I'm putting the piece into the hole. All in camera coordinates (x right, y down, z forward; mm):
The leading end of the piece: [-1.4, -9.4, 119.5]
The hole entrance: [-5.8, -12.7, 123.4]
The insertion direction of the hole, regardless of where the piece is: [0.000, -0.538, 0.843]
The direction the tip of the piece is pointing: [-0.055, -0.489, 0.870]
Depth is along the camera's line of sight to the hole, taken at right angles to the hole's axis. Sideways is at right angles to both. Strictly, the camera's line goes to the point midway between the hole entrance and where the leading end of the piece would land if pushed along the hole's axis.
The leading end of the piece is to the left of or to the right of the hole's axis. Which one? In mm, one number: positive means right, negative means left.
4
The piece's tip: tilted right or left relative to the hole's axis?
left
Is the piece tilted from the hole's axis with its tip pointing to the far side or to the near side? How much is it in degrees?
3.4° to the far side
